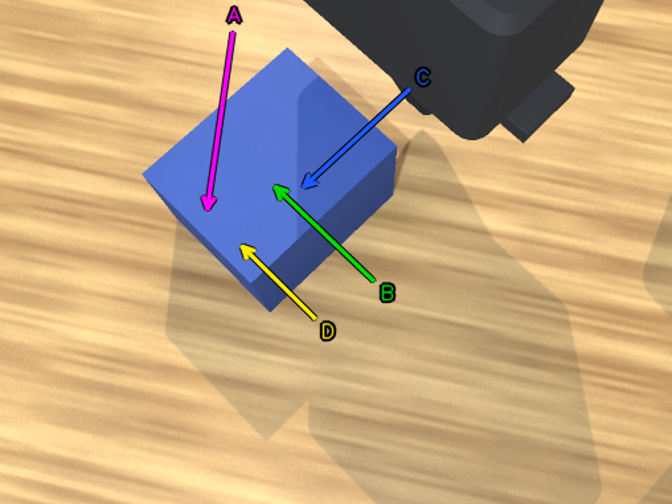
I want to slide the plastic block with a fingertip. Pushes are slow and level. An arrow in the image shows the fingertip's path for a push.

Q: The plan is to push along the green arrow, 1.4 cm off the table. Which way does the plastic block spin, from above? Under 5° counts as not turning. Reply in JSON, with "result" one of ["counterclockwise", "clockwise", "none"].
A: {"result": "none"}
